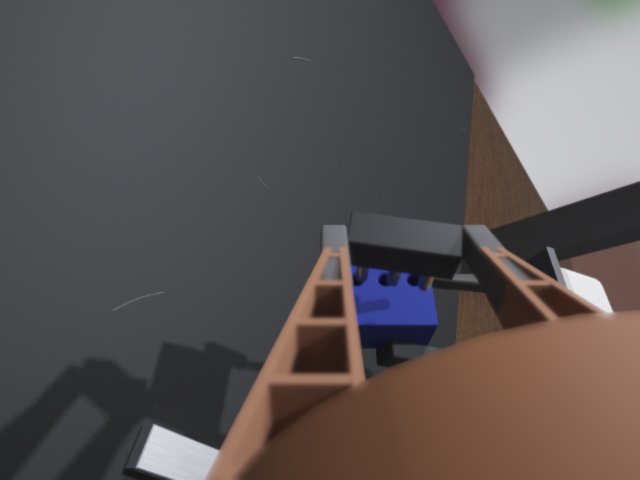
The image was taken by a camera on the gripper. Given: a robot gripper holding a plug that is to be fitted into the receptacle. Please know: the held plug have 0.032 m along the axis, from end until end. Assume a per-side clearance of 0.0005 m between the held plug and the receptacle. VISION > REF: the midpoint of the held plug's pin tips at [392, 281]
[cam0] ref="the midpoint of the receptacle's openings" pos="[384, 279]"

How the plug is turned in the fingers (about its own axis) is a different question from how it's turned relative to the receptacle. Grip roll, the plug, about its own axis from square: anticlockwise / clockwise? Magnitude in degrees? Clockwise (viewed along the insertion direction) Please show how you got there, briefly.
Across its leading end, its midline runs from [356, 275] to [429, 286]
Square in the fingers, that would run from [355, 281] to [429, 281]
So it's rolled about 9° clockwise
Answer: 9° clockwise
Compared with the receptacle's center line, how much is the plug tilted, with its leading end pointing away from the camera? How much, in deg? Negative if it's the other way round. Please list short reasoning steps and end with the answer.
If it were straight, the plug would be seen about 31° from end-on
It's seen about 31° from end-on
Its rear end leans 31 - 31 = 0°
Answer: 0
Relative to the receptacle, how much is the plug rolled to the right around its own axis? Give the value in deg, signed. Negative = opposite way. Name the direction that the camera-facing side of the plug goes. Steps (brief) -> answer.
Across its leading end, its midline runs from [356, 275] to [429, 286]
Matched to the receptacle, that would run from [355, 281] to [429, 281]
So it's rolled about 9° to the left
Answer: -9
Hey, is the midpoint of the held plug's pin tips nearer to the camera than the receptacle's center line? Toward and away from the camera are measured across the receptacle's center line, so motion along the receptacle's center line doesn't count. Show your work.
Leading end at [392, 281], receptacle at [384, 279]
Gap along the axis ≈ 10.7 mm
Pushed straight in, it lands at [389, 294]
Its miss has a component of 13.2 px nearer to the camera
Scale that way ≈ 2.1 px/mm
Offset = 13.2 / 2.1 = 6.3 mm
Answer: yes
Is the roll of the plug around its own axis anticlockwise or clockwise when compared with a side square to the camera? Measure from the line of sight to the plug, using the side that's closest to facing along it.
anticlockwise
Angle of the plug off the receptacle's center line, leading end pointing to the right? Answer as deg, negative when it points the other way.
0
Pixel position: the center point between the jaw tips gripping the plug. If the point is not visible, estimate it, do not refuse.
[402, 237]
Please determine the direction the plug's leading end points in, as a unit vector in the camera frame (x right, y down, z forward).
[0.00, 0.56, 0.83]
